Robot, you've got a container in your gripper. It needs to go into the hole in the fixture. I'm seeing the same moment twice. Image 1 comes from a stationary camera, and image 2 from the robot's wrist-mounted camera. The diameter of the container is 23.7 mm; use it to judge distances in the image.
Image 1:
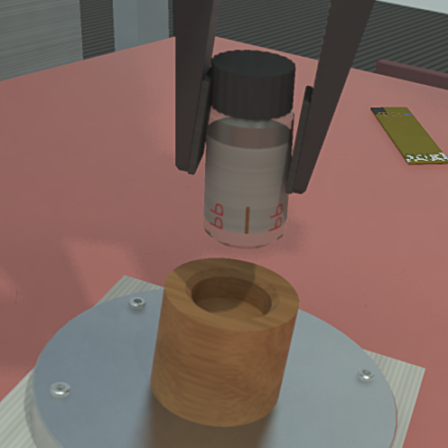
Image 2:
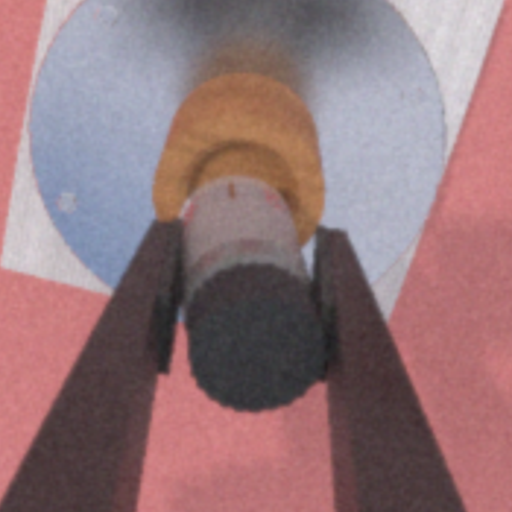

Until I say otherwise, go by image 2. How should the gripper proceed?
Tilt the container's back end 7 degrees left, pivoting on its leading end. Move the container 4 mm away from the camera. Then push it straight in.
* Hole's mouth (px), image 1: (232, 292)
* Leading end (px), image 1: (244, 232)
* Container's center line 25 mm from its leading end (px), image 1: (248, 153)
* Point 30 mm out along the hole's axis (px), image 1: (249, 205)
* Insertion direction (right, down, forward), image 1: [-0.22, 0.87, 0.43]
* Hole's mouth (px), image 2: (238, 196)
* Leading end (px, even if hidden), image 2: (234, 224)
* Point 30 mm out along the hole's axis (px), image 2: (233, 254)
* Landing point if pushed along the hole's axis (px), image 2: (238, 182)
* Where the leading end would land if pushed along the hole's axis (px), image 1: (232, 298)

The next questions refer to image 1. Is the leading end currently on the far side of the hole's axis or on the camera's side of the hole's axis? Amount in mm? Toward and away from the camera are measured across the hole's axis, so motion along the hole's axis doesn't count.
4 mm to the camera's side

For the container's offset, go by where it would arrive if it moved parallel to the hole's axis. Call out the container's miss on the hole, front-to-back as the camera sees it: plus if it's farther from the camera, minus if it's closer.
-4 mm

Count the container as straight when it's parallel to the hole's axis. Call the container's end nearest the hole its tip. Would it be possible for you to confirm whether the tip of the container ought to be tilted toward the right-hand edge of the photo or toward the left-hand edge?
It ought to be tilted toward the left-hand edge.

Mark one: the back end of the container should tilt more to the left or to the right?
right
